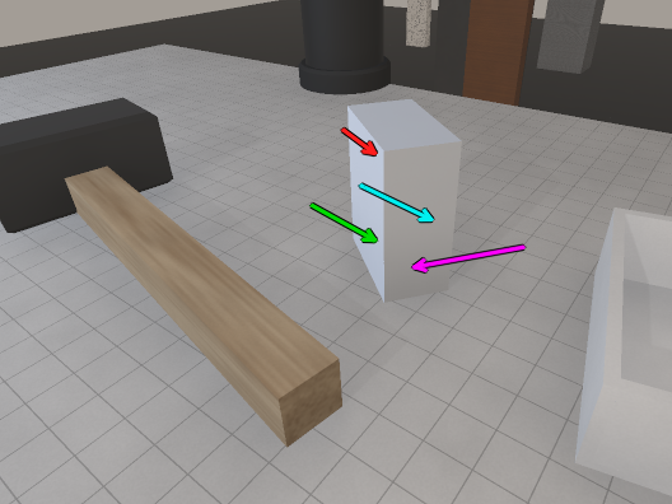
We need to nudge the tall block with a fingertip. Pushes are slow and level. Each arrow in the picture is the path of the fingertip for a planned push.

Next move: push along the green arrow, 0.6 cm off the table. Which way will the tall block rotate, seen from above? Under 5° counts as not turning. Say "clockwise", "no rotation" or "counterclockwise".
no rotation
